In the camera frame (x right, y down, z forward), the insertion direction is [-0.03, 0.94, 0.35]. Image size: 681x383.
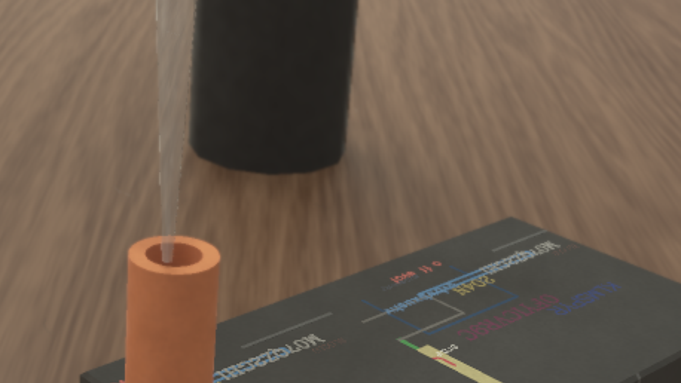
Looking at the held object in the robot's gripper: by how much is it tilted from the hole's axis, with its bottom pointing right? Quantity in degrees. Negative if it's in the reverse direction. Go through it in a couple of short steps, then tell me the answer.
Bottom at (167, 260)
20 mm back along its center line: (173, 73)
If it were straight, that would be at (174, 76)
The difference has a component of 0.8 px left
At about 10.13 px/mm, that's 0.8 / 10.13 = 0.1 mm
Its top leans asin(0.1 / 20) = 0° that way
=> 0
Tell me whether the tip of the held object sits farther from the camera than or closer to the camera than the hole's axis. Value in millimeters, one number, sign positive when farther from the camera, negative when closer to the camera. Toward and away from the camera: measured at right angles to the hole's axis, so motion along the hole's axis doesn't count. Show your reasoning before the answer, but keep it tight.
Bottom at (167, 260), hole at (174, 254)
Gap along the axis ≈ 0.7 mm
Pushed straight in, it lands at (166, 266)
Its miss has a component of 12.6 px closer to the camera
Scale that way ≈ 4.06 px/mm
Offset = 12.6 / 4.06 = 3.1 mm
=> -3.1
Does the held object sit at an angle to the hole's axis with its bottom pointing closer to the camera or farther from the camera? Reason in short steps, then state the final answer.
Bottom at (167, 260)
20 mm back along its center line: (173, 73)
If it were straight, that would be at (174, 76)
The difference has a component of 3.6 px farther from the camera
At about 2.97 px/mm, that's 3.6 / 2.97 = 1.2 mm
Its top leans asin(1.2 / 20) = 3° that way, so its bottom points closer to the camera
=> Closer
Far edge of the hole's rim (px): (174, 242)
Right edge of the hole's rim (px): (203, 255)
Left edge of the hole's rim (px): (145, 253)
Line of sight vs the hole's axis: 65°
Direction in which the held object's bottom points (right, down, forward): [-0.03, 0.96, 0.29]
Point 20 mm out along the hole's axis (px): (181, 74)
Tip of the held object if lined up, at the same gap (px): (174, 248)
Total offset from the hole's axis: 3.2 mm
